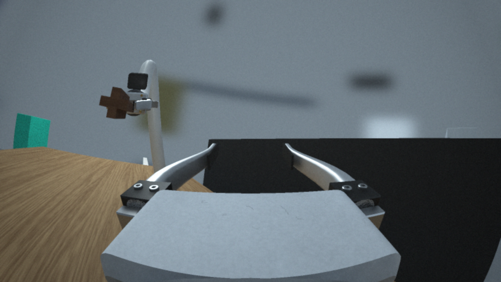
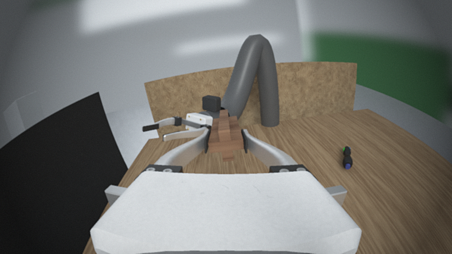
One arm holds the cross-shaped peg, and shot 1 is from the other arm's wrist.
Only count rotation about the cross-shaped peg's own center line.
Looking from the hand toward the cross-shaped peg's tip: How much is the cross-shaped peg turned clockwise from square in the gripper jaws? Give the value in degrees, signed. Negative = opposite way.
-7
